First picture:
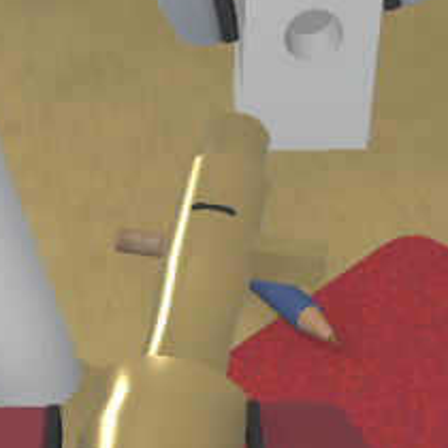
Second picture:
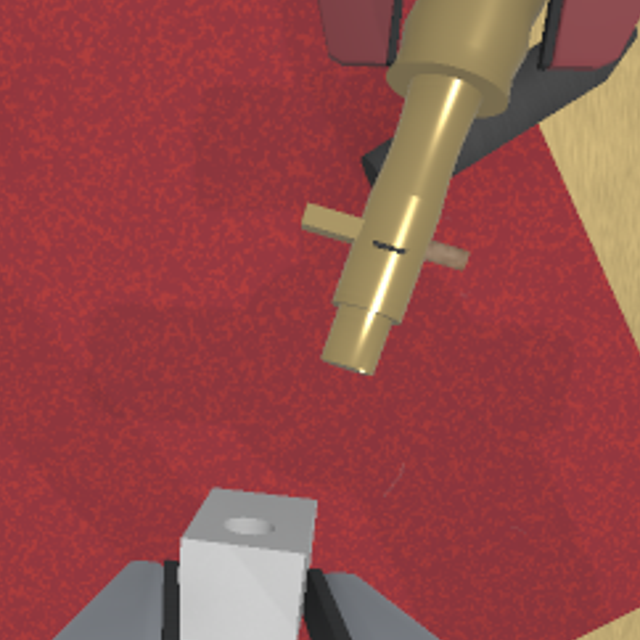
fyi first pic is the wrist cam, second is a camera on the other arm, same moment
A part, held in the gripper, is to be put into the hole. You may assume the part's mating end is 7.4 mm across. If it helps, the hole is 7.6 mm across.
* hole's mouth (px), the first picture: (314, 36)
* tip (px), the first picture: (238, 134)
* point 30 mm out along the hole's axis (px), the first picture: (342, 167)
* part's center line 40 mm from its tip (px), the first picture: (167, 430)
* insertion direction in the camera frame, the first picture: [-0.03, -0.65, 0.76]
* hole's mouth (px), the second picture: (248, 526)
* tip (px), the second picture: (346, 367)
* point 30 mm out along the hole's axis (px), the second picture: (267, 319)
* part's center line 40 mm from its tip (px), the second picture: (454, 67)
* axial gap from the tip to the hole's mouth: 24.5 mm
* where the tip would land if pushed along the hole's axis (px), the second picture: (325, 537)
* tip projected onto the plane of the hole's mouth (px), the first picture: (226, 30)
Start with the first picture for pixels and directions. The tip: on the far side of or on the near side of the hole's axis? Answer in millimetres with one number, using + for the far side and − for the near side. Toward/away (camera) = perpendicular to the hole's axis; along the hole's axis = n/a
-3.1
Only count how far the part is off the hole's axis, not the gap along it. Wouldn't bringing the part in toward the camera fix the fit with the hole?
No
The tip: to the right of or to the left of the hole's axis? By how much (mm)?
left, 10.9 mm
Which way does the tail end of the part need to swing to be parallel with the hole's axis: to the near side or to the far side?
near side
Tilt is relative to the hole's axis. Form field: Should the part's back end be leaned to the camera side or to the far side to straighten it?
The back end should be leaned 10° to the camera side.
